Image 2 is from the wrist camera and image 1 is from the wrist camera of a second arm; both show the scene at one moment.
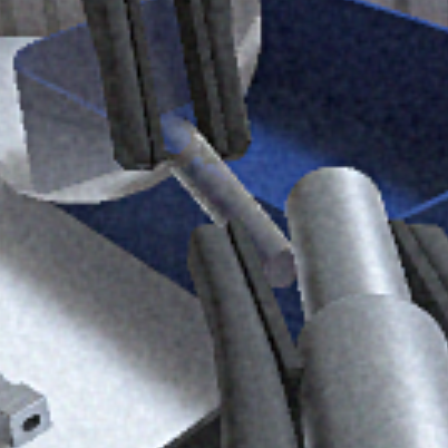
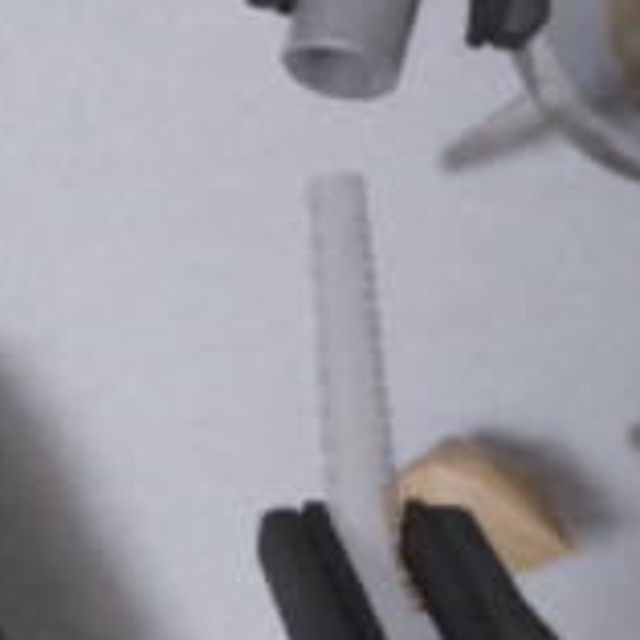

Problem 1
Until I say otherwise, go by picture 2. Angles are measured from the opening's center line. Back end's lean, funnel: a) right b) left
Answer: a

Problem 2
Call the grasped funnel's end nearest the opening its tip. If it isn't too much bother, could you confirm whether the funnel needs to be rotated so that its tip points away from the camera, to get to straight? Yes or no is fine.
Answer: Yes

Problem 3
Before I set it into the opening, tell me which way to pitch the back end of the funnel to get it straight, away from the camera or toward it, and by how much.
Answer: Toward the camera by 4°

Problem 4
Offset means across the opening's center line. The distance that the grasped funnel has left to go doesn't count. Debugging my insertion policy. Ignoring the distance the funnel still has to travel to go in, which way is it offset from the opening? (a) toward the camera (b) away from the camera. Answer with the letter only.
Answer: b

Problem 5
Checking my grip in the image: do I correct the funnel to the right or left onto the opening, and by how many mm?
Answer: Left, 2.7 mm

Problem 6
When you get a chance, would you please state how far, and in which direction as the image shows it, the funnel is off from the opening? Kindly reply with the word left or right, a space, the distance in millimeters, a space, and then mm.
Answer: right 2.7 mm

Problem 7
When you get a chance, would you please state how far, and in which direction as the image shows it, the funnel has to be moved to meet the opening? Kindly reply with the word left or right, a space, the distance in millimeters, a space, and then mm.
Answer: left 2.7 mm
